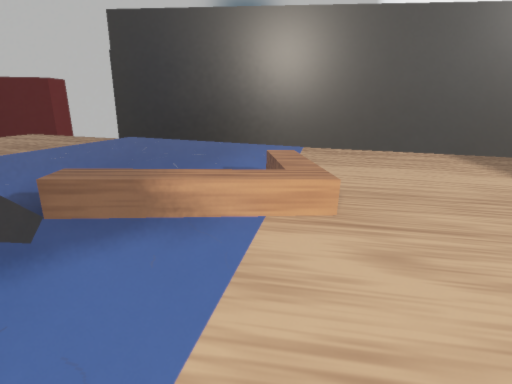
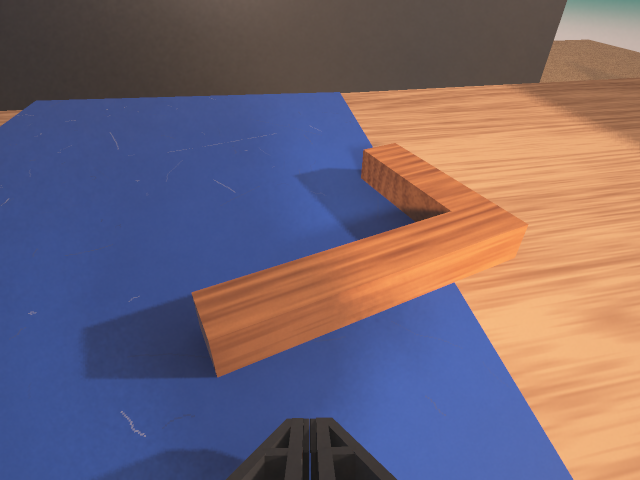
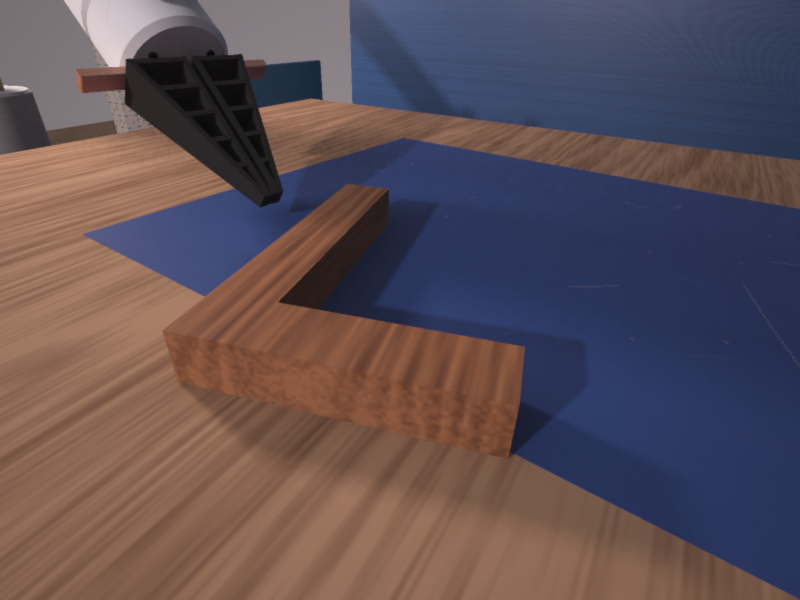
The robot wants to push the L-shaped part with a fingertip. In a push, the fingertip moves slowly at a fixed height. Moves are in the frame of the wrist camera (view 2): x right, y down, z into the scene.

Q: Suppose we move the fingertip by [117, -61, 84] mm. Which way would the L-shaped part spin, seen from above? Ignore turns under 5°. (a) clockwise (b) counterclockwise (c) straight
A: c

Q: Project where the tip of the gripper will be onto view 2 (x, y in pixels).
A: [548, 227]
